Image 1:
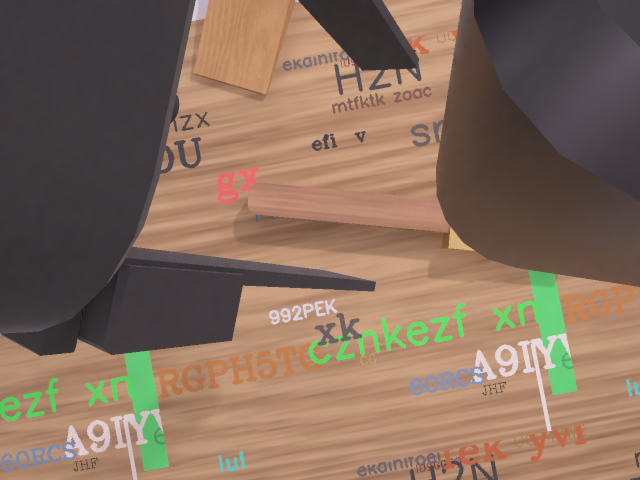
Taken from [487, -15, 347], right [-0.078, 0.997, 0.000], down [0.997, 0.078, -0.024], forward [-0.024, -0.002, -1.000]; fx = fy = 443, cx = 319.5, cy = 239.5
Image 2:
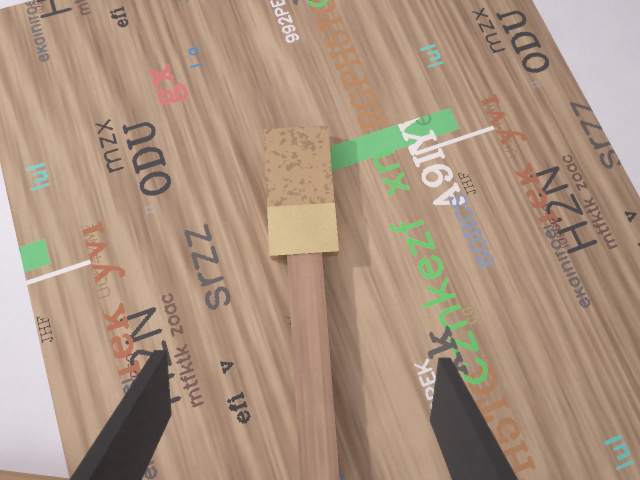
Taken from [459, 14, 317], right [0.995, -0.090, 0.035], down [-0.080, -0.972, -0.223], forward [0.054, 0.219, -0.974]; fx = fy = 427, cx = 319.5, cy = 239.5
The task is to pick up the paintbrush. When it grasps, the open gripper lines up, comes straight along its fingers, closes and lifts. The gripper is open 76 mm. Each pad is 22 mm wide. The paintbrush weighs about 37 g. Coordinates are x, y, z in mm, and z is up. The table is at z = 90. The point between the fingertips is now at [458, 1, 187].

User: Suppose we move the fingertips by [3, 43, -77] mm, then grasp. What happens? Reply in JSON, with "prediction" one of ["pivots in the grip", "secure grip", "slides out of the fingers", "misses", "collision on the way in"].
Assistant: {"prediction": "misses"}
